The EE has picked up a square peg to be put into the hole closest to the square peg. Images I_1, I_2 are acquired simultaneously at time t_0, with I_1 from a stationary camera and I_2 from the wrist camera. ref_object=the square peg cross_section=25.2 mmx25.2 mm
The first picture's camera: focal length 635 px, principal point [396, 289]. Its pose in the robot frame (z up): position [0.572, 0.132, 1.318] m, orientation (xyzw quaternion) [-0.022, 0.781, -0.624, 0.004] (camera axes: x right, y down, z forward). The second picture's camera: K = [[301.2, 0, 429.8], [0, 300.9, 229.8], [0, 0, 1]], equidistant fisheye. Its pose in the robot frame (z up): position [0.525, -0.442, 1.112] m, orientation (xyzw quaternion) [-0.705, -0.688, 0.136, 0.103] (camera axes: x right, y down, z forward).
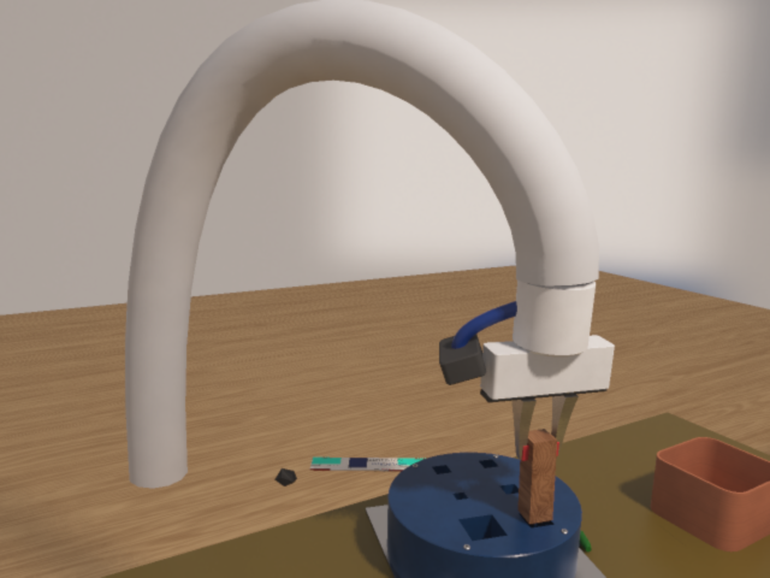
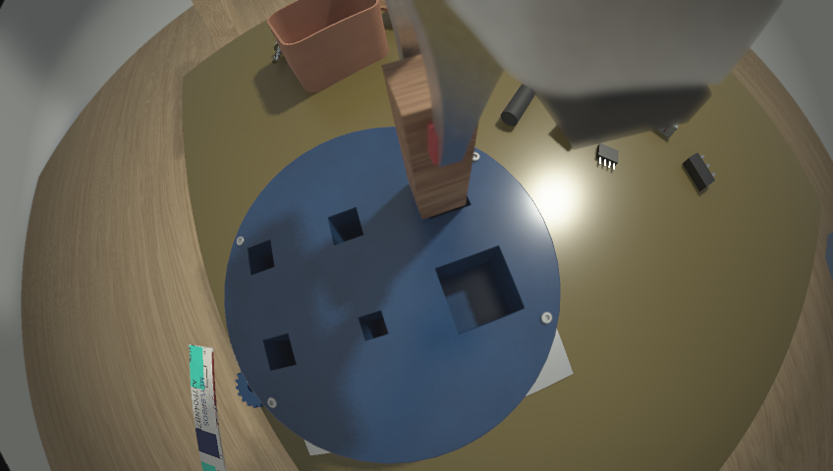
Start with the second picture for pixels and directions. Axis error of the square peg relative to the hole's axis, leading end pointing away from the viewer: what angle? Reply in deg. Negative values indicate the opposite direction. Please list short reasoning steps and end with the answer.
If it were straight, the square peg would be seen about 27° from end-on
It's seen about 25° from end-on
Its back end leans 27 - 25 = 2° toward the viewer, so its leading end points away from the viewer
So: 2
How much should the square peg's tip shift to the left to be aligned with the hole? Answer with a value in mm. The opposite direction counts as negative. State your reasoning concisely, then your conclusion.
Leading end at [436, 192], hole at [441, 192]
Gap along the axis ≈ 2.5 mm
Pushed straight in, it lands at [436, 194]
Its miss has a component of 5.3 px to the left
Scale that way ≈ 1.76 px/mm
Offset = 5.3 / 1.76 = 3.0 mm
So: -3.0
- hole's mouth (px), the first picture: [536, 518]
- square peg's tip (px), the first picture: [535, 514]
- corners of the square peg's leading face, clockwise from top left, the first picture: [517, 510], [540, 506], [552, 519], [529, 524]
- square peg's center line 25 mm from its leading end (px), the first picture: [536, 492]
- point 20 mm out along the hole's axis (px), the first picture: [537, 500]
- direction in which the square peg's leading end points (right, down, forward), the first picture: [0.00, 0.97, 0.23]
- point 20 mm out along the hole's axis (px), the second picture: [440, 175]
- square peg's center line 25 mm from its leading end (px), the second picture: [435, 170]
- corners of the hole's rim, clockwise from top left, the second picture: [412, 181], [454, 167], [471, 205], [427, 220]
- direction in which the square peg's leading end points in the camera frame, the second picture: [0.04, 0.31, 0.95]
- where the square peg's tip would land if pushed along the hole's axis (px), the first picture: [534, 517]
